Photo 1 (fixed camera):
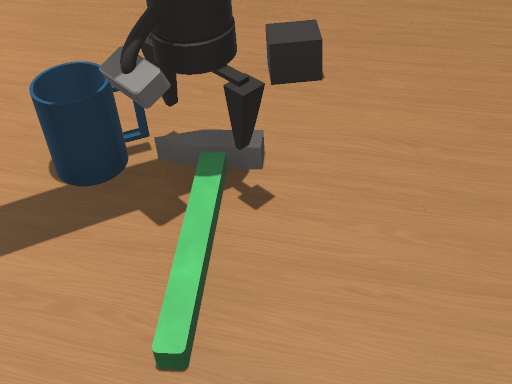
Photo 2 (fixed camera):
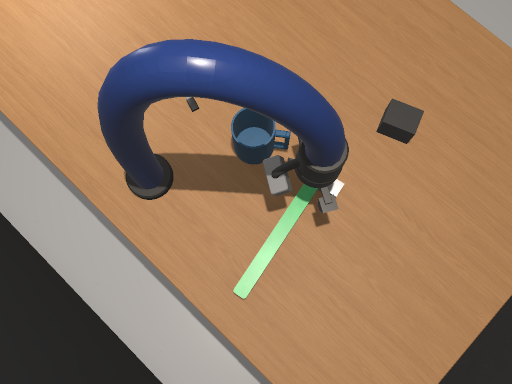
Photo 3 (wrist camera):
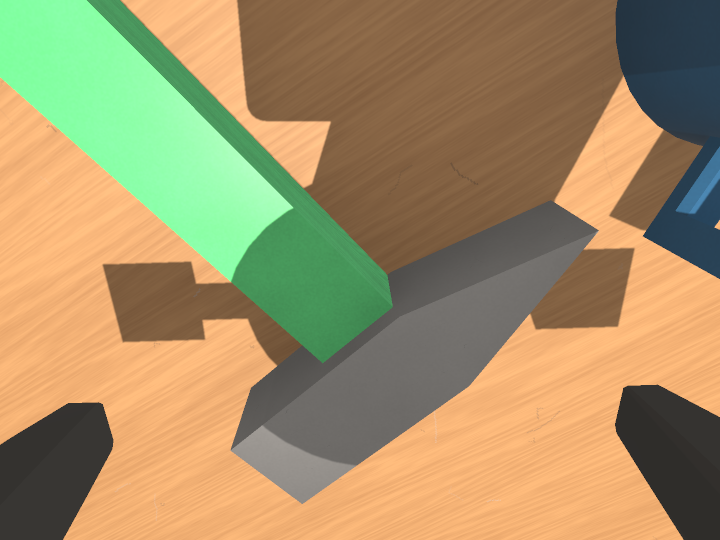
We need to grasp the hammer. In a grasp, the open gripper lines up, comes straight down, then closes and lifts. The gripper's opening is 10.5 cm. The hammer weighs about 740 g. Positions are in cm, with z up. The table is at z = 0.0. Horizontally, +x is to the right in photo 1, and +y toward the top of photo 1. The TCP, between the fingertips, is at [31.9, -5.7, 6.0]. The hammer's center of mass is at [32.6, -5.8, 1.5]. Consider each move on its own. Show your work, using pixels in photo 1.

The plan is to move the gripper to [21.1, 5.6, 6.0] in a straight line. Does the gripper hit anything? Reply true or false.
Path of the gripper's tip: [205, 124] to [118, 70]
Height above the table: 6.0 cm to 6.0 cm
Nothing is in the way.
Answer: false

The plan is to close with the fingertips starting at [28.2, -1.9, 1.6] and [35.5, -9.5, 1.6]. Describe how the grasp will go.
Open fingertips: [179, 138] and [243, 179]
Their height above the table: 1.6 cm
Way in: clear.
The fingers overlap it by 1.4 cm from their tips.
They meet a corner or a slope.
That's too steep for friction to hold.
Answer: It slips out of the fingers as they lift.
